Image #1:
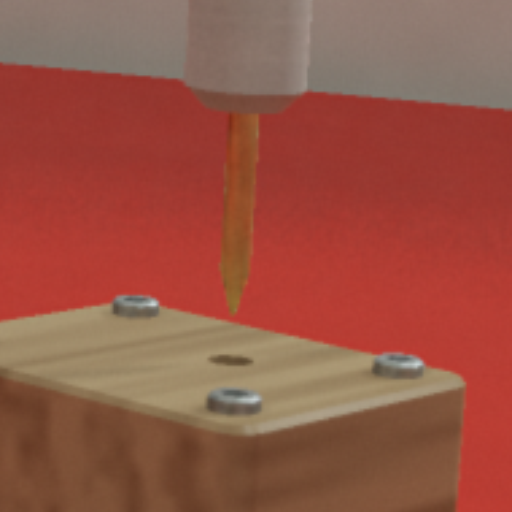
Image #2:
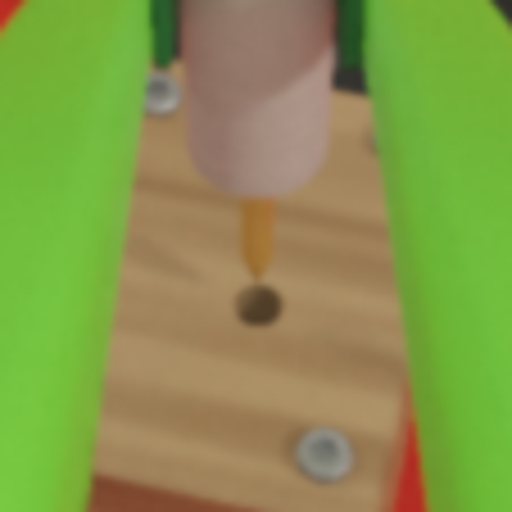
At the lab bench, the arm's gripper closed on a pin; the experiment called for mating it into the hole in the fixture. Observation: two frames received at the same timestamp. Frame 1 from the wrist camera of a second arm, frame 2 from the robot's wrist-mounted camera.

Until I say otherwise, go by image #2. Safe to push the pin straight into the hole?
Yes. It's lined up and straight, so slide it straight in.
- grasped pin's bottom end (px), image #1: (232, 315)
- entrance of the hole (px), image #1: (230, 360)
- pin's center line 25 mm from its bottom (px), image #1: (247, 49)
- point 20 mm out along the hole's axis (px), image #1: (242, 150)
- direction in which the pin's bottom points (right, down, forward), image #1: [-0.06, 0.97, 0.22]
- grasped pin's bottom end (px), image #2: (257, 280)
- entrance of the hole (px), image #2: (258, 305)
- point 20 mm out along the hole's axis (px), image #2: (258, 180)
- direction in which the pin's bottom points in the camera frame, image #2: [0.00, 0.65, 0.76]
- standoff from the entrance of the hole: 4 mm
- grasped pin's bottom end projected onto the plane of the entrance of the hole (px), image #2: (257, 305)
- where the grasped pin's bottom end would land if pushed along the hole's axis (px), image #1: (230, 360)
